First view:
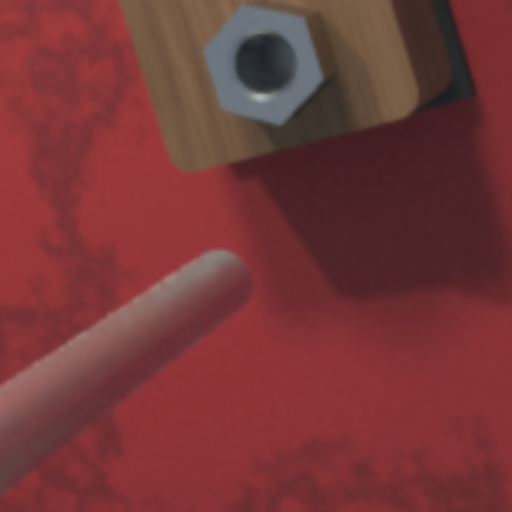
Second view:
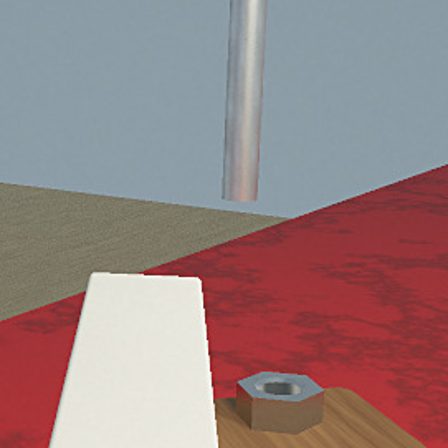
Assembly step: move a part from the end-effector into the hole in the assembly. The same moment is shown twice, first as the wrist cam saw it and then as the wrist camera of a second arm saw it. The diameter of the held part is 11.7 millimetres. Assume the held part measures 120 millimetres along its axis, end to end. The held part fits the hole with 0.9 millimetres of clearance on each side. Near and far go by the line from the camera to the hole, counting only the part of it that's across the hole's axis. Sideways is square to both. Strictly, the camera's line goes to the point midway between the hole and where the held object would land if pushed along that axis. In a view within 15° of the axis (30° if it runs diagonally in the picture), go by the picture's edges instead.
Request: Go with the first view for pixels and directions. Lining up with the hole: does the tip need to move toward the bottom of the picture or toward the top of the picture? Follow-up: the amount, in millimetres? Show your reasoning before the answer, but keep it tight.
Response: Tip at x=222, y=280, hole at x=261, y=64
Gap along the axis ≈ 54.0 mm
Pushed straight in, it lands at x=321, y=206
Its miss has a component of 152.9 px toward the bottom of the picture
Scale that way ≈ 4.6 px/mm
Offset = 152.9 / 4.6 = 33.2 mm
Answer: up, 33.2 mm

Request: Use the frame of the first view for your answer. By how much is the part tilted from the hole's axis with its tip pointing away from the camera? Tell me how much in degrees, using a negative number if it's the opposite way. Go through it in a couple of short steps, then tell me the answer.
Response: Tip at x=222, y=280
50 mm back along its center line: x=83, y=380
If it were straight, that would be at x=86, y=381
The difference has a component of 2.6 px further from the camera
At about 5.37 px/mm, that's 2.6 / 5.37 = 0.5 mm
Its back end leans asin(0.5 / 50) = 1° that way, so its tip points nearer to the camera
Answer: -1

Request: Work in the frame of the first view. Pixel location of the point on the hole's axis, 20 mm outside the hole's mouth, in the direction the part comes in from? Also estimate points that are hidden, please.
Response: x=225, y=79

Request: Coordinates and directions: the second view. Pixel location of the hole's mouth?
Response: x=280, y=385

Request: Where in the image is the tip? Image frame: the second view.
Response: x=239, y=198

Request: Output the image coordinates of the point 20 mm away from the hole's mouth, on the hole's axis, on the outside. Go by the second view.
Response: x=283, y=325

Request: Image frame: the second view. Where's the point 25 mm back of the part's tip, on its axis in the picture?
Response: x=243, y=122

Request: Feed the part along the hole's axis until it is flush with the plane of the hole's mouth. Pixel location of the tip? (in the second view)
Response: x=234, y=353
